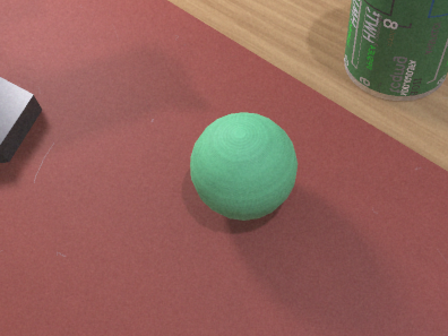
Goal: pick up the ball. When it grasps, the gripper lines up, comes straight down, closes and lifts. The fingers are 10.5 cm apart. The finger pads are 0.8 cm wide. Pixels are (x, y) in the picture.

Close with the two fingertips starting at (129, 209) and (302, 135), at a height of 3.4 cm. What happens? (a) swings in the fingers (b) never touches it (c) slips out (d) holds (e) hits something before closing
d
